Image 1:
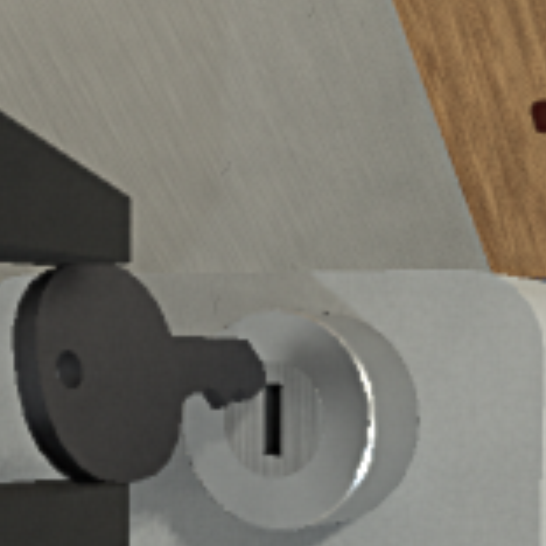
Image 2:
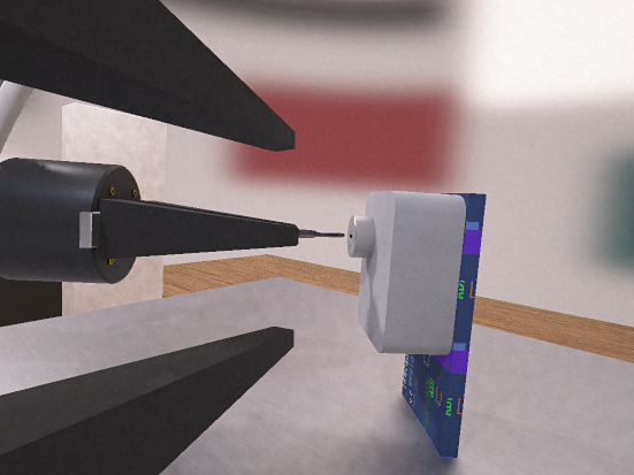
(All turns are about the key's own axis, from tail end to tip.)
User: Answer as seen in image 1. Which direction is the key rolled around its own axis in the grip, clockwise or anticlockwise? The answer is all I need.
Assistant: Anticlockwise
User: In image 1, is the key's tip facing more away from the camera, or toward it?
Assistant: Away
